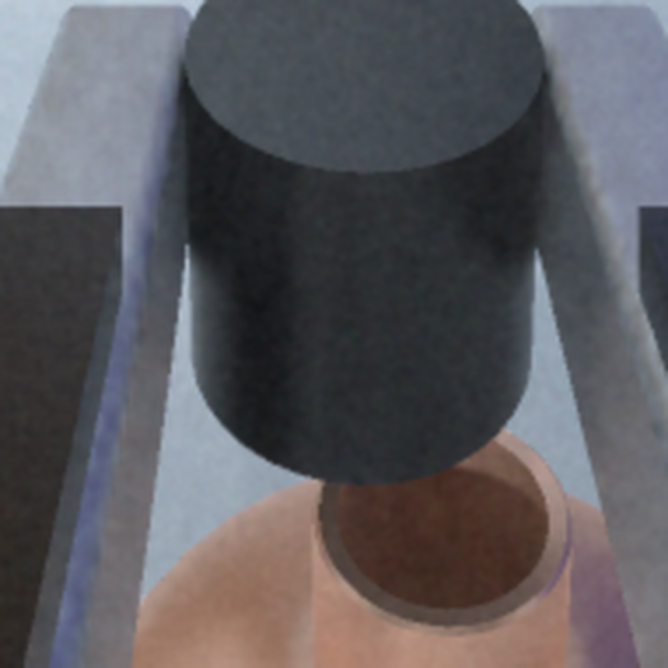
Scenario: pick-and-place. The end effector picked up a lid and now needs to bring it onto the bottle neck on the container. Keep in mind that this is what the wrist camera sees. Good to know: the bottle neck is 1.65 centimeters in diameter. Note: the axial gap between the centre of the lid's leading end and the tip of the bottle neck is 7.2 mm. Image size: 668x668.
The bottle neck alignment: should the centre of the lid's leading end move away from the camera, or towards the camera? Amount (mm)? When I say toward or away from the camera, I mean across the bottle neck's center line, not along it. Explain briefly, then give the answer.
Leading end at (361, 343), bottle neck at (442, 512)
Gap along the axis ≈ 7.2 mm
Pushed straight on, it lands at (360, 431)
Its miss has a component of 77.9 px away from the camera
Scale that way ≈ 12.92 px/mm
Offset = 77.9 / 12.92 = 6.0 mm
=> 6.0 mm towards
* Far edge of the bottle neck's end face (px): (441, 408)
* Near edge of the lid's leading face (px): (355, 488)
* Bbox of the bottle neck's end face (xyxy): [313, 408, 572, 631]
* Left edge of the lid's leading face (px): (192, 336)
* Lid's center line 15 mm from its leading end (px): (362, 152)
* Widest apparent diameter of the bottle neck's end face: 260 px
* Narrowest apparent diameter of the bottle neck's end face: 221 px
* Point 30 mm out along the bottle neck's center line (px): (451, 115)
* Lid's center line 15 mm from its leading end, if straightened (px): (362, 152)
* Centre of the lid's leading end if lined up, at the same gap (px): (444, 422)
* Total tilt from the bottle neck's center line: 0 deg
